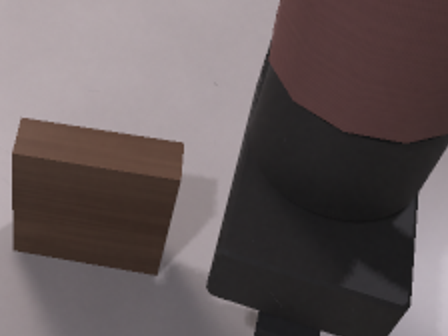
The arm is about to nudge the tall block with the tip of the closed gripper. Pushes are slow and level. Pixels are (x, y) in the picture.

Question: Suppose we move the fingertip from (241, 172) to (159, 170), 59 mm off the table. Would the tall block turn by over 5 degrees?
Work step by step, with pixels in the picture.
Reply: In the picture, it goes mostly left.
The center of mass is at (92, 200). Projected to the push's height, it's at (96, 168).
The push's line passes through the center of mass.
Pushing left, through the center of mass, slides it with almost no turn.
Answer: No.
